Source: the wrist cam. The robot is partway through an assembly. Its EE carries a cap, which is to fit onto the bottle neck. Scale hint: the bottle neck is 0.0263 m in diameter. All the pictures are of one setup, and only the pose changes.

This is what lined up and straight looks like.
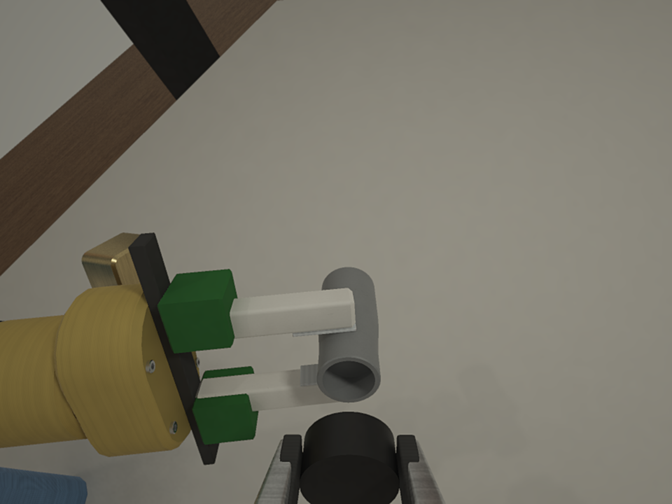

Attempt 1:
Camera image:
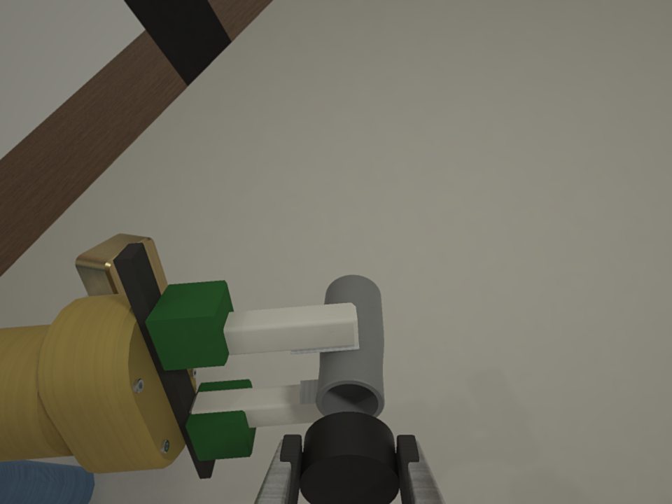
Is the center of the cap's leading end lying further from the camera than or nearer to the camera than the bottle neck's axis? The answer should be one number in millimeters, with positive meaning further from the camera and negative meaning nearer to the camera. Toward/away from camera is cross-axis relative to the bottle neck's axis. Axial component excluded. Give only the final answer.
0
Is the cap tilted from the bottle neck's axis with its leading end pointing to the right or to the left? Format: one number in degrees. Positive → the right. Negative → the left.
-2
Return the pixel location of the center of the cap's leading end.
(349, 442)
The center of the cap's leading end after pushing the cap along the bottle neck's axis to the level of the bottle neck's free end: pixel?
(350, 404)

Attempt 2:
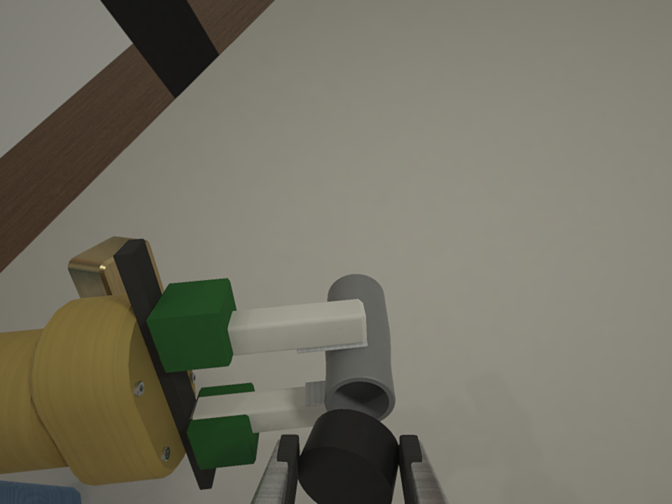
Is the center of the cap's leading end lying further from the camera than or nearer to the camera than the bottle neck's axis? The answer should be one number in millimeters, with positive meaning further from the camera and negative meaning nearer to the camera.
5
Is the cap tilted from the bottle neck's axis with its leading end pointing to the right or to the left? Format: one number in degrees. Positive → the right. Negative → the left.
16
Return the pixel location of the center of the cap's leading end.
(355, 443)
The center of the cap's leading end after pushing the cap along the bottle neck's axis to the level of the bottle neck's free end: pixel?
(354, 412)

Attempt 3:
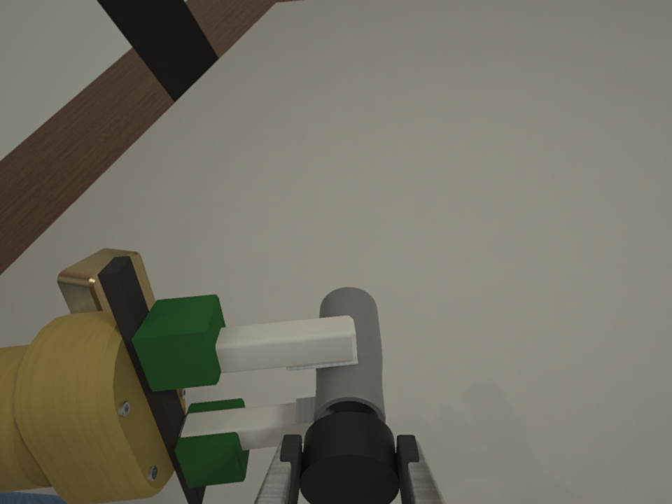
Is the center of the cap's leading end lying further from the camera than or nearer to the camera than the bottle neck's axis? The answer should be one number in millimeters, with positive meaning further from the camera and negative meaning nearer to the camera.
0
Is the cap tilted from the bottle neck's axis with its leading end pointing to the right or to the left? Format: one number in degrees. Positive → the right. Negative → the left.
0
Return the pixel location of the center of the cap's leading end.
(349, 442)
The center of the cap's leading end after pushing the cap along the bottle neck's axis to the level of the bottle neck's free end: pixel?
(349, 422)

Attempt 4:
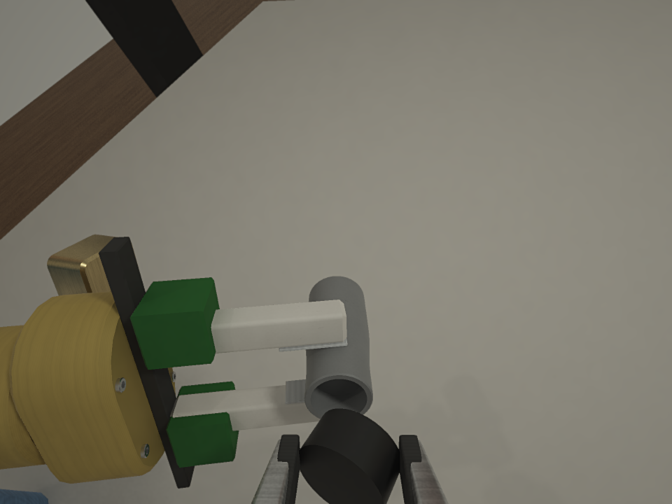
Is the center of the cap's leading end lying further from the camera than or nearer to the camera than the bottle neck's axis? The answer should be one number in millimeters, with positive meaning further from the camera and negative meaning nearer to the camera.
2
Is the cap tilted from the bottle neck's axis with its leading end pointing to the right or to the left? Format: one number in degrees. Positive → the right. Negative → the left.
30
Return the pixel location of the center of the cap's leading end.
(359, 443)
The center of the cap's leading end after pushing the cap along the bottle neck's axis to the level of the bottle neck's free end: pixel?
(356, 403)

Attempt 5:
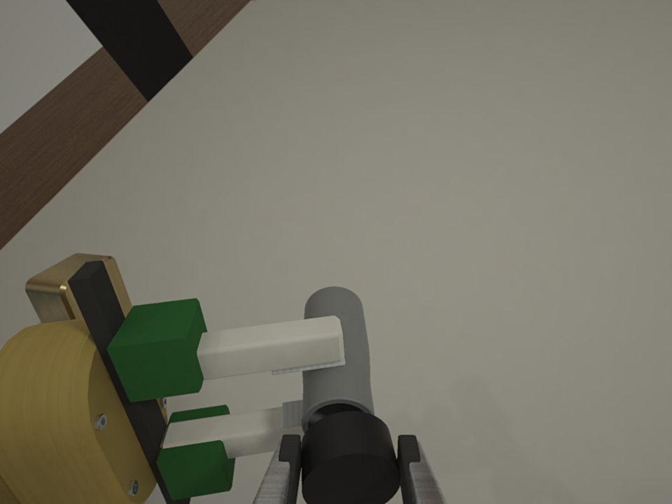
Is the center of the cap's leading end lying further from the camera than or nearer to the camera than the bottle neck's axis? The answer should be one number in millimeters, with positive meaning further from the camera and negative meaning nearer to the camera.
3
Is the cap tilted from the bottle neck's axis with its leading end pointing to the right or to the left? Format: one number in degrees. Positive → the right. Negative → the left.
-4
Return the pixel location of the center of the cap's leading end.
(346, 442)
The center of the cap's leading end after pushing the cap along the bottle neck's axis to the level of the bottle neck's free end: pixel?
(345, 429)

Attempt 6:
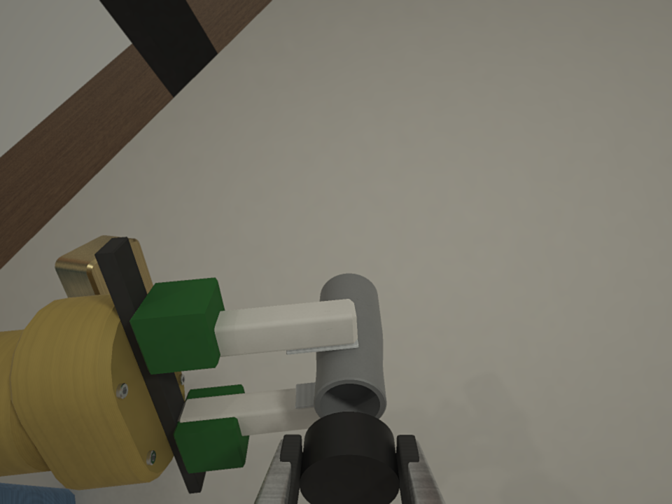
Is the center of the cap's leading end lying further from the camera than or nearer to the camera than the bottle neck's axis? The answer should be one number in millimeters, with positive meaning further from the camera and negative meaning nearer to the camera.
7
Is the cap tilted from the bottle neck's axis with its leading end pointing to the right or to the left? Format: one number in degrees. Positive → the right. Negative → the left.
0
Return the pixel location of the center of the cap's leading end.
(349, 442)
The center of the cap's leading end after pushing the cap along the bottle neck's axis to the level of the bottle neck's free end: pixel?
(348, 418)
